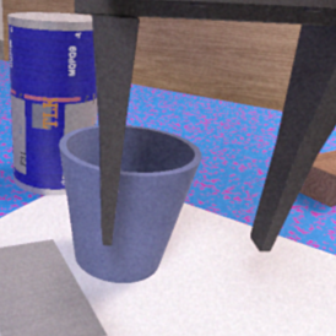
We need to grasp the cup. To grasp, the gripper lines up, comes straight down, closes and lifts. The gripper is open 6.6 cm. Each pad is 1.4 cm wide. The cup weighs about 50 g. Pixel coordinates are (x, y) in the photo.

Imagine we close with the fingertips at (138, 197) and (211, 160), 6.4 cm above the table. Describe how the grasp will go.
It slips out as the fingers close.
